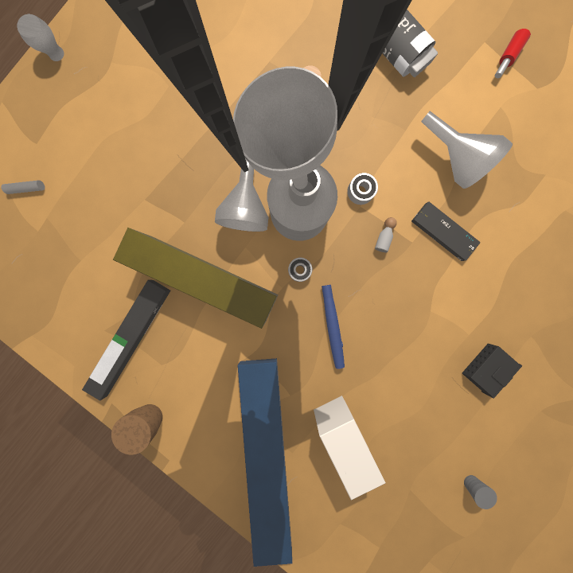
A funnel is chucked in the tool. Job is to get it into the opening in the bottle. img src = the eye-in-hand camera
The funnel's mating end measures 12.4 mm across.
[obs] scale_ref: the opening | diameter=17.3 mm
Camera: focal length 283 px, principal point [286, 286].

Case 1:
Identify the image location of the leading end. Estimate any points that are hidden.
[300, 182]

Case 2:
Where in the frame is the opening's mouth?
[304, 180]

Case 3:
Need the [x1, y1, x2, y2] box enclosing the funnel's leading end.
[293, 175, 307, 189]

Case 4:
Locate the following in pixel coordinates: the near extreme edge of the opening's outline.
[303, 192]

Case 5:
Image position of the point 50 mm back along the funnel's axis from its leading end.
[290, 143]

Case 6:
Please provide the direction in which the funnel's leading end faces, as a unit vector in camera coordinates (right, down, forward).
[0.16, 0.03, 0.99]

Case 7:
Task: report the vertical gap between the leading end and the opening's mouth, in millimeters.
0.9 mm

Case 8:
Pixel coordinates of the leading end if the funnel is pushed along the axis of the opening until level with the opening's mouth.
[300, 182]

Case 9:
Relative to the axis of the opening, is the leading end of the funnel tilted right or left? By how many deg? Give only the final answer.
Right, 9°

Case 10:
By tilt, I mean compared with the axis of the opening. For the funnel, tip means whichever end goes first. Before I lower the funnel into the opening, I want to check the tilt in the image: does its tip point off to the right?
Yes

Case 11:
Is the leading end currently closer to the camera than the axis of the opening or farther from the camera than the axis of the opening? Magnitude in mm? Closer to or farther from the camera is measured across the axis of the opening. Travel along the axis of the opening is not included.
Closer, 1.9 mm
